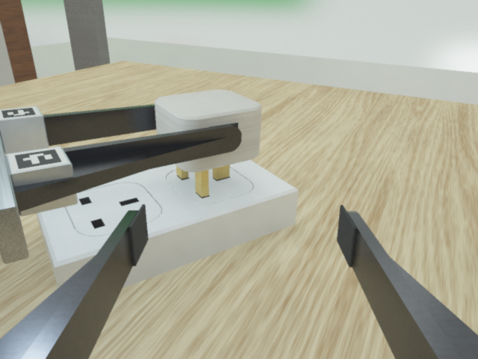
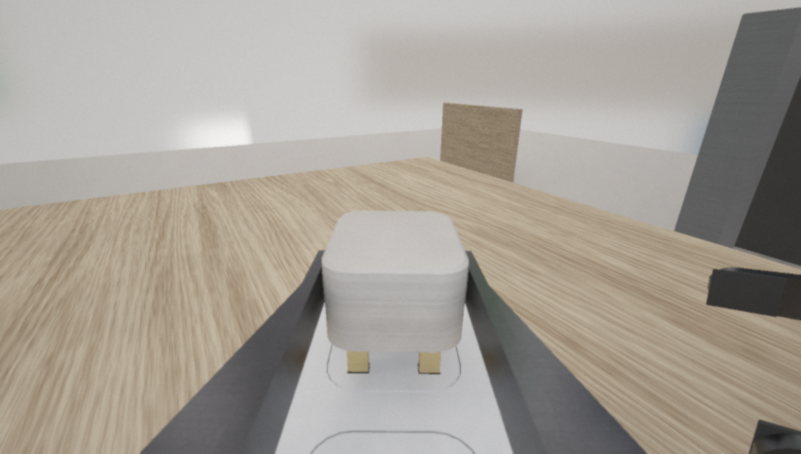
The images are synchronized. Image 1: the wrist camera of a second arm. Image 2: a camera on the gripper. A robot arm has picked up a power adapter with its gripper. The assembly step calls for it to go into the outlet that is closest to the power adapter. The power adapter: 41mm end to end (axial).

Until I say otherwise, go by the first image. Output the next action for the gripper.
It's lined up and straight, so slide it straight in.
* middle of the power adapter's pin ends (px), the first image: (208, 180)
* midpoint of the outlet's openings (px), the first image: (209, 180)
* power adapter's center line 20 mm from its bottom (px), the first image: (208, 144)
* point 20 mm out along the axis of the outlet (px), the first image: (208, 144)
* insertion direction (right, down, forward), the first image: [-0.02, 0.89, 0.45]
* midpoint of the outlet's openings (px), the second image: (393, 347)
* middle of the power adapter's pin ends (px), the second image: (393, 347)
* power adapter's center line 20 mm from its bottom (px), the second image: (394, 296)
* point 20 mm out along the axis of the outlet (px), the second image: (394, 296)
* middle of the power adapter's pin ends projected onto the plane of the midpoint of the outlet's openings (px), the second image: (393, 347)
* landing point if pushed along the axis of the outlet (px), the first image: (208, 181)
